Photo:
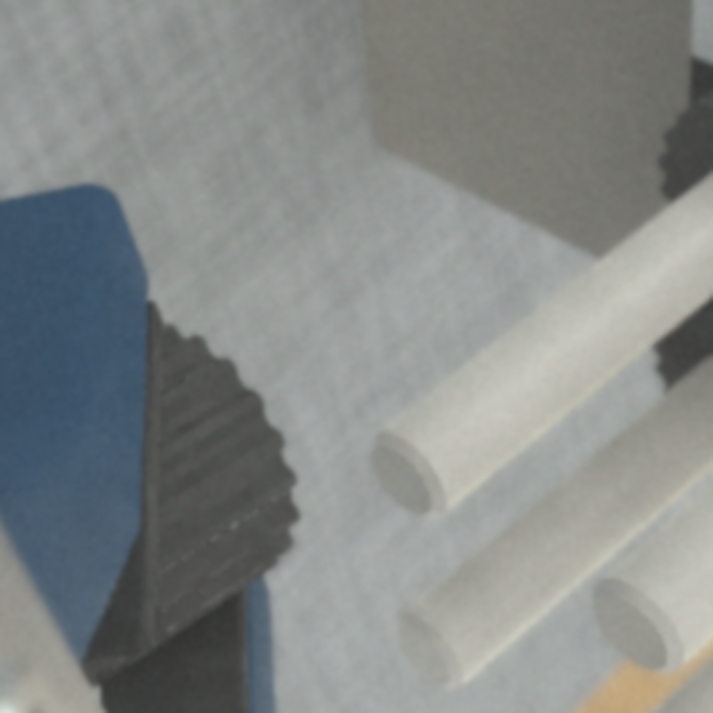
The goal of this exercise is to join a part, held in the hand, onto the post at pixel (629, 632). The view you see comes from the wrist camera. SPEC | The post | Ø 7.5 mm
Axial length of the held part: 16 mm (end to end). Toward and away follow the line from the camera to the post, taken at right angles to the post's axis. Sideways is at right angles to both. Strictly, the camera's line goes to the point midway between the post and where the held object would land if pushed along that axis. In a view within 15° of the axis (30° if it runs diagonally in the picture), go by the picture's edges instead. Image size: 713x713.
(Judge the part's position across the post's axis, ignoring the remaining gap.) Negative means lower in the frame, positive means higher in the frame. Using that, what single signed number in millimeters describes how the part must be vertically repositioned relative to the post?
-26.6 mm
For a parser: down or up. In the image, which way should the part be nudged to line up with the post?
down
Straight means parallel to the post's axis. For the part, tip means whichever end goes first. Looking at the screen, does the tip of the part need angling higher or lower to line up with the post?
Higher
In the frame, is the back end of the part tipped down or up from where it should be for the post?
up
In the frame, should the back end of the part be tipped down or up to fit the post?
down
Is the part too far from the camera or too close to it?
Too far from the camera, by 4.7 mm.
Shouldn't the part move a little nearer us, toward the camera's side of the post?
Yes
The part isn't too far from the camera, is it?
Yes, it is.
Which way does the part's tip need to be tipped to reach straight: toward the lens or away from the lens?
Toward the lens, by 12°.
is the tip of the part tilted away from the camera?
yes
